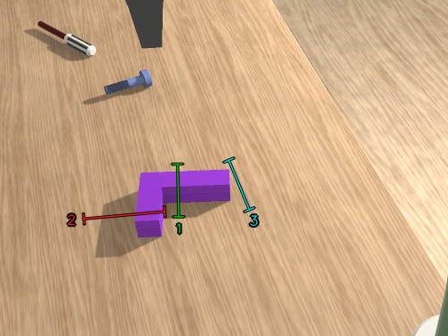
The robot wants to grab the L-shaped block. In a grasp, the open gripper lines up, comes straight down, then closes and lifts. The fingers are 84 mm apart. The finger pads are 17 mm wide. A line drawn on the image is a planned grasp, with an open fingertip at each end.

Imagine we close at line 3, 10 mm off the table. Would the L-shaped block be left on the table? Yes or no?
Yes
